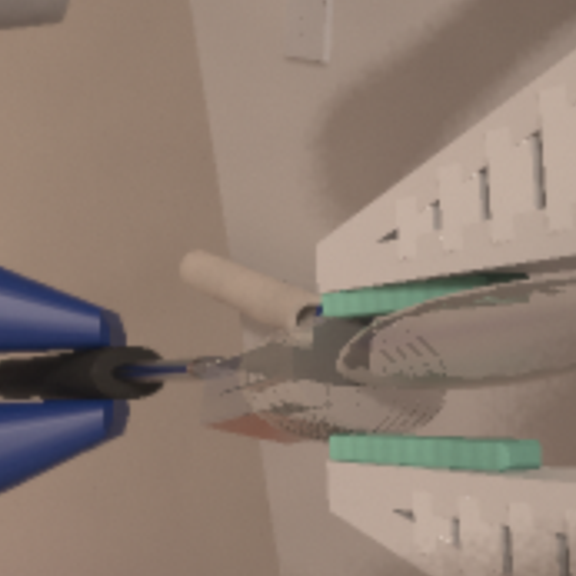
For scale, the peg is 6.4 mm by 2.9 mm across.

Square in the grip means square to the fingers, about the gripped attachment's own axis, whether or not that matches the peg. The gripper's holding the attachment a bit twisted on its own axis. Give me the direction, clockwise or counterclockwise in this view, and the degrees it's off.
Clockwise, 14°

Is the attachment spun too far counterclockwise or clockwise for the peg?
Clockwise

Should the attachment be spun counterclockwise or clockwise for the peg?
Counterclockwise

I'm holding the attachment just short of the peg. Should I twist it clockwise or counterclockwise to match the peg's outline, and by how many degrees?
Counterclockwise, 14 degrees.

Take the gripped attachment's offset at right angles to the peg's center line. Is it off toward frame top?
No

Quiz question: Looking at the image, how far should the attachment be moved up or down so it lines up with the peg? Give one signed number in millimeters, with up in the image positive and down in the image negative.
+4.3 mm

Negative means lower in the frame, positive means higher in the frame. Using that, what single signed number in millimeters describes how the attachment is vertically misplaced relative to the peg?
-4.3 mm

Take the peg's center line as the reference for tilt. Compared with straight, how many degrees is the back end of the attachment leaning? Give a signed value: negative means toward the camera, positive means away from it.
-3°

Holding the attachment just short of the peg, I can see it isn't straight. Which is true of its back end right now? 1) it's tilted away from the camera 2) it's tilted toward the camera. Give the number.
2

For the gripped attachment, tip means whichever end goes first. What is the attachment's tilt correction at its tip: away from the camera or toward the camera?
The tip needs 3° toward the camera.

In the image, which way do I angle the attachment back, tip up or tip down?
Tip up

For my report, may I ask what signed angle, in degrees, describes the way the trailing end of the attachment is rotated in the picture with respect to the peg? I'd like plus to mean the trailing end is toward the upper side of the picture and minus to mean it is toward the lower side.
+7°
